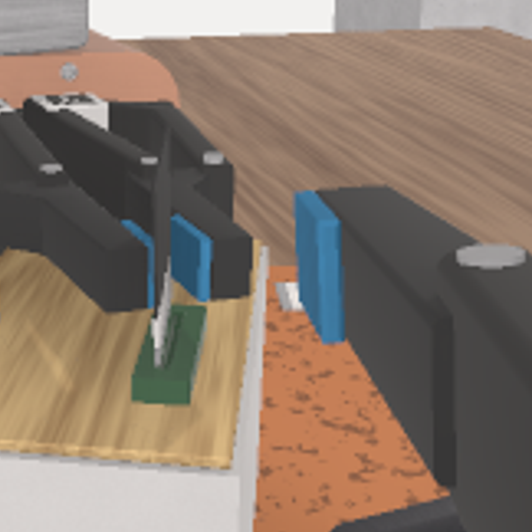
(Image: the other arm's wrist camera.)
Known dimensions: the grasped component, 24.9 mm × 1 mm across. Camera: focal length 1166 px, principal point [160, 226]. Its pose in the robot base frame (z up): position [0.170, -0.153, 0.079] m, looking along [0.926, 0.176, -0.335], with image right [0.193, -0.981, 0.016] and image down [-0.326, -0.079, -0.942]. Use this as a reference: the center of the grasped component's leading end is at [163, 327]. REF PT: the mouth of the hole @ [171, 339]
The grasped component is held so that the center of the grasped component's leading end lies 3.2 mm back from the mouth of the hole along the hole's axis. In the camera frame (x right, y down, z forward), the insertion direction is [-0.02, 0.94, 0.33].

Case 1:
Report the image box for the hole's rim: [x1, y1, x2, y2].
[158, 312, 183, 369]
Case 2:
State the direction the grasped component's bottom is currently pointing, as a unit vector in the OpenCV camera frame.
[0.02, 0.88, 0.48]
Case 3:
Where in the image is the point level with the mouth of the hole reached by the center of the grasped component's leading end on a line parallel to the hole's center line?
[163, 342]
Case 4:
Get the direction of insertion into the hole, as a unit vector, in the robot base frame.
[0.00, 0.00, -1.00]
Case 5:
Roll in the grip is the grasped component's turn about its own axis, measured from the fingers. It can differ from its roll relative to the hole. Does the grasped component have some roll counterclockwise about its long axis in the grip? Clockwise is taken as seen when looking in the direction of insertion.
no
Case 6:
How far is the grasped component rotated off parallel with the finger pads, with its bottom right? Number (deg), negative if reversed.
6
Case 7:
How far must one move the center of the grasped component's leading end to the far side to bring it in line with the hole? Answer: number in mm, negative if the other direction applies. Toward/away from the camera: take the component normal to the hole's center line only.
2
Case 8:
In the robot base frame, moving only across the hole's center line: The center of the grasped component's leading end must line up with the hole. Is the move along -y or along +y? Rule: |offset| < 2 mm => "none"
none
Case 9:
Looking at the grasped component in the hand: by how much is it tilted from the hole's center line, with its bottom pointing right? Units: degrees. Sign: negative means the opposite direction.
2
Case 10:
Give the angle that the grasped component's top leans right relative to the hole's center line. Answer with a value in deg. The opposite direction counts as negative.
-2
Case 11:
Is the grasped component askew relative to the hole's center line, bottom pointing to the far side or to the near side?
far side
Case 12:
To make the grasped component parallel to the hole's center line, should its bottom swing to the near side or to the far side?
near side
